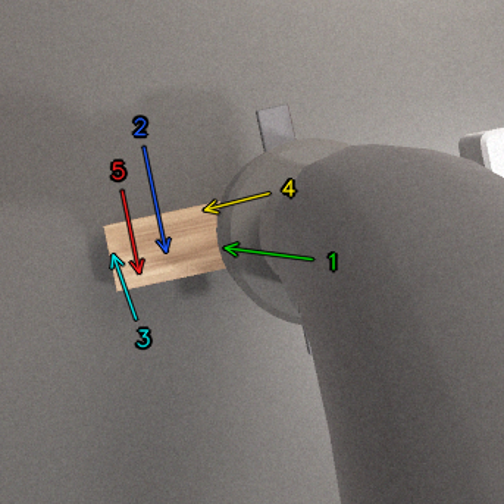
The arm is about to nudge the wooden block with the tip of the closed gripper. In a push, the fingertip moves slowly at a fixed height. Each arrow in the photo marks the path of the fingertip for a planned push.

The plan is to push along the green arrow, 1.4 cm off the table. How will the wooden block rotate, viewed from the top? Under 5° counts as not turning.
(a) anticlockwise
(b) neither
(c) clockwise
b

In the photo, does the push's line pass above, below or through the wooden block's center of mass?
Through it
